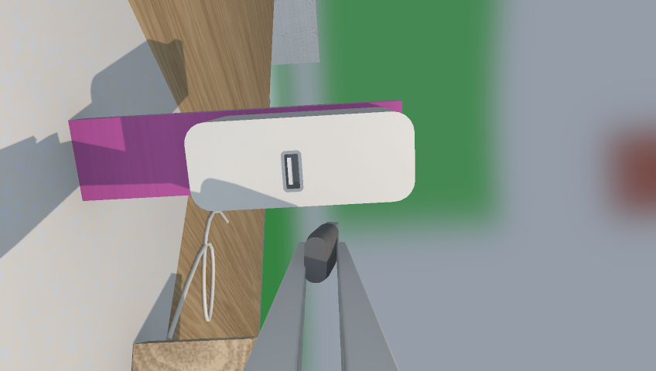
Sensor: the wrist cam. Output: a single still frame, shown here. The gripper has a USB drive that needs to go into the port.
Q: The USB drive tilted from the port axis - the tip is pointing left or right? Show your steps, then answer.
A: Tip at (332,238)
30 mm back along its center line: (319,255)
If it were straight, that would be at (333,273)
The difference has a component of 16.4 px left
At about 3.46 px/mm, that's 16.4 / 3.46 = 4.7 mm
Its rear end leans asin(4.7 / 30) = 9° that way, so its tip points right
Final answer: Right

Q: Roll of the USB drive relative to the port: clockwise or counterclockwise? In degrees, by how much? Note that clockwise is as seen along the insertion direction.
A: 4° clockwise

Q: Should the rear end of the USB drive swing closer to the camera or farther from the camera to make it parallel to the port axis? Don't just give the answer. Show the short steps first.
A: Tip at (332,238)
30 mm back along its center line: (319,255)
If it were straight, that would be at (333,273)
The difference has a component of 15.0 px closer to the camera
At about 3.24 px/mm, that's 15.0 / 3.24 = 4.6 mm
Its rear end leans asin(4.6 / 30) = 9° that way, so its tip points farther from the camera
Final answer: Farther

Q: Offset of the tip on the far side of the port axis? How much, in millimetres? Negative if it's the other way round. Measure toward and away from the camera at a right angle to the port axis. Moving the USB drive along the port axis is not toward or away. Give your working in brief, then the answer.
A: Tip at (332,238), port at (292,171)
Gap along the axis ≈ 1.4 mm
Pushed straight in, it lands at (332,237)
Its miss has a component of 60.2 px farther from the camera
Scale that way ≈ 2.74 px/mm
Offset = 60.2 / 2.74 = 22.0 mm
Final answer: +22.0

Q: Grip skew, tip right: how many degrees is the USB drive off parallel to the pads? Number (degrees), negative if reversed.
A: +9

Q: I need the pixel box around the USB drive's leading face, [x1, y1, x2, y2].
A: [325, 221, 339, 255]

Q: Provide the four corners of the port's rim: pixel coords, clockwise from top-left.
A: (283,154), (297,153), (300,188), (286,189)

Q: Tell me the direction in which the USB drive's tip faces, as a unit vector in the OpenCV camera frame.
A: [0.15, -0.04, 0.99]

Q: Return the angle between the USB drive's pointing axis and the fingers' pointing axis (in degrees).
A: 20

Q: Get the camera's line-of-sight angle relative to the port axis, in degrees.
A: 12

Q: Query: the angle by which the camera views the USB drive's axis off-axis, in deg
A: 12
